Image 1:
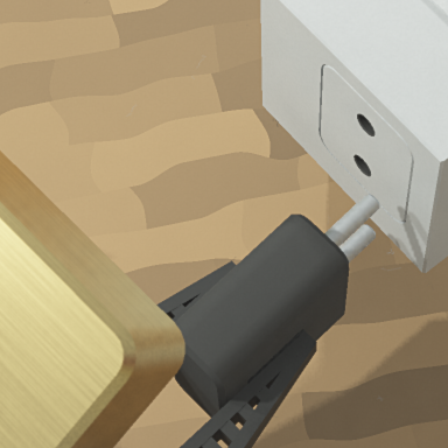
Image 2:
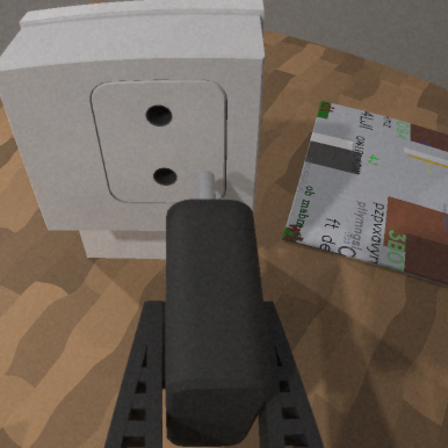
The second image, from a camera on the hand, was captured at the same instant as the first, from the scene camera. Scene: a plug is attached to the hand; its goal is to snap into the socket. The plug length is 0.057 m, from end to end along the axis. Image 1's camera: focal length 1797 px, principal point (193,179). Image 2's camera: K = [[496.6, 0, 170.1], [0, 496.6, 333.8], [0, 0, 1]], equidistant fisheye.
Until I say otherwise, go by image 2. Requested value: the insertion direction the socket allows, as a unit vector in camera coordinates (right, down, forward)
[0.09, -0.86, 0.51]

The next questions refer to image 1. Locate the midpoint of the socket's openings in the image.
(364,145)

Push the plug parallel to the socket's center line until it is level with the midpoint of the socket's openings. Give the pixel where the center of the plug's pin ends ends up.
(389,202)

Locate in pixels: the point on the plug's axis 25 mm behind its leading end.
(295,287)

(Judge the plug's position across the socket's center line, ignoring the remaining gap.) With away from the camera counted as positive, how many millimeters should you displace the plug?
-9.1 mm

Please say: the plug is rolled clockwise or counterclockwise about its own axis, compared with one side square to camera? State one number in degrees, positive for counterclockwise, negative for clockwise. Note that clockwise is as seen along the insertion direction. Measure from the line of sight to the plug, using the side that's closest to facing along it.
13

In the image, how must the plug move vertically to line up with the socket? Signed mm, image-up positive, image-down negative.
+13.8 mm

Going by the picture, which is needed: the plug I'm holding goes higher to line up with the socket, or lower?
higher

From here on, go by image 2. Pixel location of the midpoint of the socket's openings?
(162,147)

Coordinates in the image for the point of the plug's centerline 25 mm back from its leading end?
(206,285)

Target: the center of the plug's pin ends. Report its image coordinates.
(202,202)

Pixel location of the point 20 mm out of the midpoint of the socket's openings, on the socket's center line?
(152,204)

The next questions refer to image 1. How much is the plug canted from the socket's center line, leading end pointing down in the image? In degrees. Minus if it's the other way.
-6

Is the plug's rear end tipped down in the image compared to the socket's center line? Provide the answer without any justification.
yes

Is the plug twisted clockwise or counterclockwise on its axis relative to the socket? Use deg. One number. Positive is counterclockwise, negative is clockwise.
-4

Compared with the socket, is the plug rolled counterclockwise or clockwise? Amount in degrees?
4° clockwise

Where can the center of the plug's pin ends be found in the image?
(372,215)

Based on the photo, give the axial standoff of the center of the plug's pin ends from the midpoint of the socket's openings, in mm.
5.2

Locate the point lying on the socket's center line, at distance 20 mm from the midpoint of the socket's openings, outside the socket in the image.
(296,195)

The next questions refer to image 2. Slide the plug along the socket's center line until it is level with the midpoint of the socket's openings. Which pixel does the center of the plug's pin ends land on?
(203,188)

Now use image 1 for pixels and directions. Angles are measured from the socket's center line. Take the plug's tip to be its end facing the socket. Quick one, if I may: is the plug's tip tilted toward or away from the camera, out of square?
Toward
